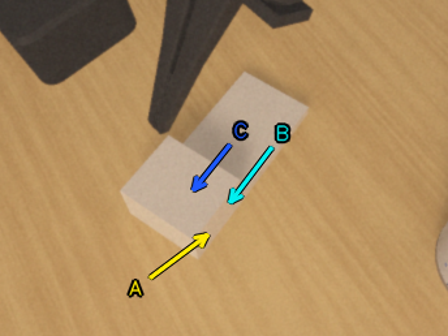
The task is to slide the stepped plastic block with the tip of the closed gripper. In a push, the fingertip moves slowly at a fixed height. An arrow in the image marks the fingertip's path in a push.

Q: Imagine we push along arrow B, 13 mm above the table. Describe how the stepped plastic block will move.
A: It slides, and turns clockwise by about 10° (seen from above).
